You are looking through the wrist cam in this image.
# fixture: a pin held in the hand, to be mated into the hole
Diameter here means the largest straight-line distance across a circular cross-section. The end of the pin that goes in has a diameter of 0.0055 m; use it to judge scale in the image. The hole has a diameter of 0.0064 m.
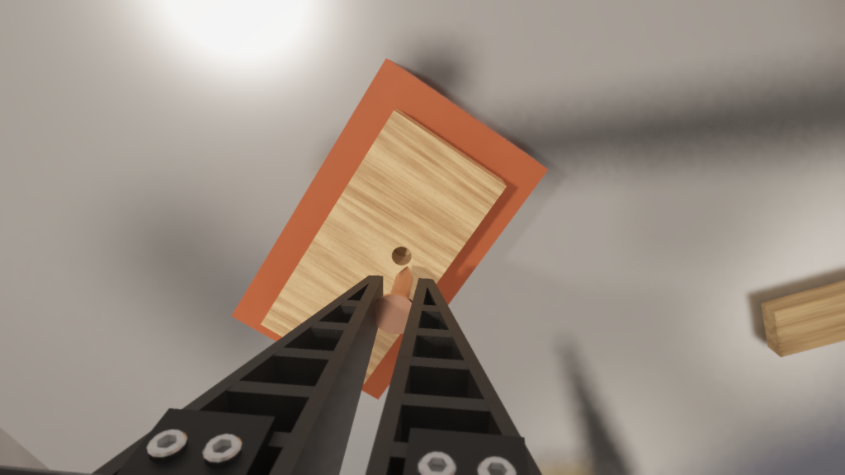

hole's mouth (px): (401, 256)
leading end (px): (407, 267)
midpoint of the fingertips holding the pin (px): (400, 292)
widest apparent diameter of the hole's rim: 20 px
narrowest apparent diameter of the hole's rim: 19 px
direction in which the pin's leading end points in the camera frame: [0.09, -0.39, 0.92]
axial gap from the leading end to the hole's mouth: 3.7 mm
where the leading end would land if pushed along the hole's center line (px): (408, 263)
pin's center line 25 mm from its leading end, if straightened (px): (402, 299)
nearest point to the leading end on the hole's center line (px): (400, 259)
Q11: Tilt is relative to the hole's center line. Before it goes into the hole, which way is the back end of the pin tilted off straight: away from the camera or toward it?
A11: The back end is tilted 6° away from the camera.
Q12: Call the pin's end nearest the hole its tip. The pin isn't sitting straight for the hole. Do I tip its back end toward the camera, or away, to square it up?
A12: Toward
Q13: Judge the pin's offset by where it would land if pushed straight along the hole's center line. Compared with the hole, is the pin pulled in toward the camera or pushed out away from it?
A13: Pushed out
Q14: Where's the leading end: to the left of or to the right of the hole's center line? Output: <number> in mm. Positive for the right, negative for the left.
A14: 2.4
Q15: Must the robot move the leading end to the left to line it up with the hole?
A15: yes
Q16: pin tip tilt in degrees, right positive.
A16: 3
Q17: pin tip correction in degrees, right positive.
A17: -3
